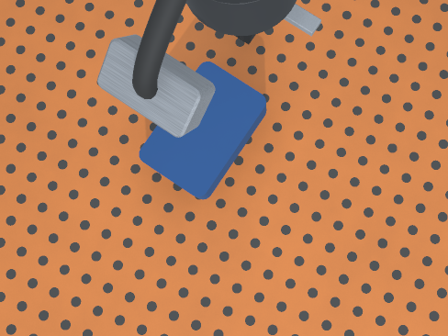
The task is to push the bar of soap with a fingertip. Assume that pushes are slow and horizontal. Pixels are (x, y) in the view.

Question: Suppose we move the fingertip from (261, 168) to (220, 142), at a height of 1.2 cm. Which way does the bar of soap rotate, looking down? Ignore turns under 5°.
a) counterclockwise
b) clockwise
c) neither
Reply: c

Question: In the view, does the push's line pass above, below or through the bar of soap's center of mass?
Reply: Through it

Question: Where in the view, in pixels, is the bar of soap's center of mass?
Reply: (205, 131)

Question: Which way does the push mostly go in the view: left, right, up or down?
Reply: left
